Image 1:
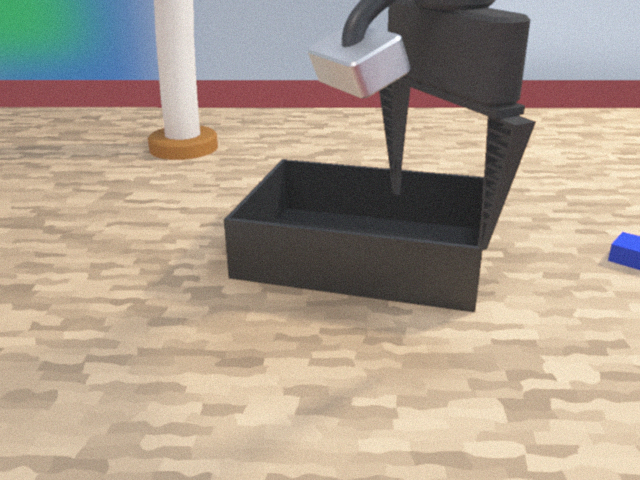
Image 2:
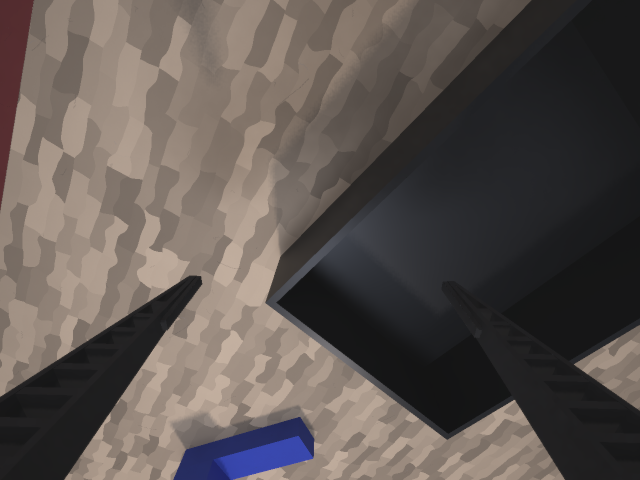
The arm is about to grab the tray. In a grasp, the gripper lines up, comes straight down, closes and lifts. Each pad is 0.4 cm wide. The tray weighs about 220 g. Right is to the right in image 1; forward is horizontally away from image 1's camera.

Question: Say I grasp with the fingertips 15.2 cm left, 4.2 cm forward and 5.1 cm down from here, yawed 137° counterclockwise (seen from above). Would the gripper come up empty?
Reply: No
